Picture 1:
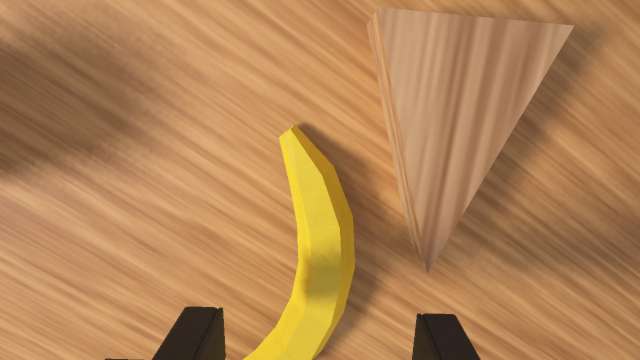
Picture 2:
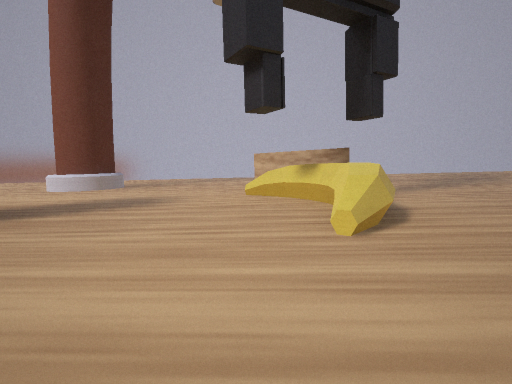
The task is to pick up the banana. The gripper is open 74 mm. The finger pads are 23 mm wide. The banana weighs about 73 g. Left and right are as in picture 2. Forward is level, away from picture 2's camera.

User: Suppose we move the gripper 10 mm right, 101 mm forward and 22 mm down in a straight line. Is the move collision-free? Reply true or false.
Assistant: true
